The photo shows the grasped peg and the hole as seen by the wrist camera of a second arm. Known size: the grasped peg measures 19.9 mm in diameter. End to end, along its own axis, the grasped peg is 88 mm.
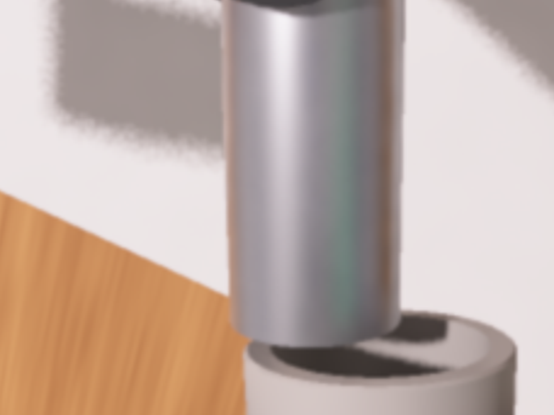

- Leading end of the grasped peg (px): (315, 317)
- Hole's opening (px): (380, 343)
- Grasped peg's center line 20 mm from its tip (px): (313, 148)
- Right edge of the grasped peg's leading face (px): (399, 317)
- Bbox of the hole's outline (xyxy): [270, 314, 490, 378]
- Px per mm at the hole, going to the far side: 2.5
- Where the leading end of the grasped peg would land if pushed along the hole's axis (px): (315, 335)
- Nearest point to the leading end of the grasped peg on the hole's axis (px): (380, 324)
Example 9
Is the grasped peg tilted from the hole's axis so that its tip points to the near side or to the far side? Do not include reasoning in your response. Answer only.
Far side
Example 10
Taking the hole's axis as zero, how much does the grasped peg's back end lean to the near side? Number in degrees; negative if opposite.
+3
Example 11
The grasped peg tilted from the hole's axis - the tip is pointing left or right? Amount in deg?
1° left
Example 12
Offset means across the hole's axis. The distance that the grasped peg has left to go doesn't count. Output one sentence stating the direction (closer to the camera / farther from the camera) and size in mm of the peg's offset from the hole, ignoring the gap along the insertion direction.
The peg is 3.5 mm farther from the camera.
